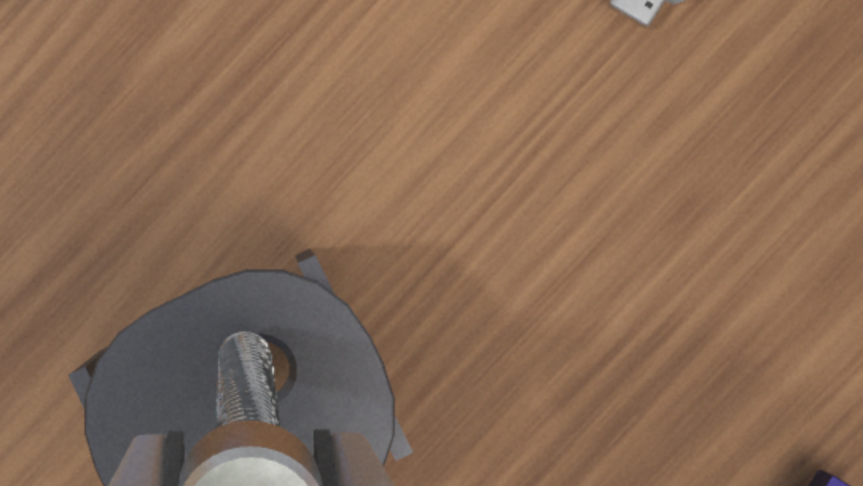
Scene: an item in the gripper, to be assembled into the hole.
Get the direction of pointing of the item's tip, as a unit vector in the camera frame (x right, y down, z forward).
[0.04, -0.12, 0.99]
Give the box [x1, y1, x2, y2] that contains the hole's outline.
[233, 341, 289, 398]
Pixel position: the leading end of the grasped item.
(245, 356)
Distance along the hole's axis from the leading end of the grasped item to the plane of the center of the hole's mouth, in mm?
Can't tell exactly from nearly end-on: probably 0 to 11 mm. A side view would help.
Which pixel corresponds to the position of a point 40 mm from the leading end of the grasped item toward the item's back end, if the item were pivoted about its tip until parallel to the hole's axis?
(234, 402)
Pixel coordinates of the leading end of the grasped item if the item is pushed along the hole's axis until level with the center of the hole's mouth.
(245, 352)
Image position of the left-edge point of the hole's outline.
(233, 369)
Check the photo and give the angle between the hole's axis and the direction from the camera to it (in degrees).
8 degrees
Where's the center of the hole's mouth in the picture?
(261, 370)
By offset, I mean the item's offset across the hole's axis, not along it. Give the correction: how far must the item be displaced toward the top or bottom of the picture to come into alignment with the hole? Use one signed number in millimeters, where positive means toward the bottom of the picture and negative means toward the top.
+2.7 mm
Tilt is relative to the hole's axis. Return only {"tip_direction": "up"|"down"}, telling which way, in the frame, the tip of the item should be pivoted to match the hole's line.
{"tip_direction": "down"}
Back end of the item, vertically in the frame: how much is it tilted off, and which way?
10°, down
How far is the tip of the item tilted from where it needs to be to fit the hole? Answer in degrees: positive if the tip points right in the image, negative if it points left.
-2°
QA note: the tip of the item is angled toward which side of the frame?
Left
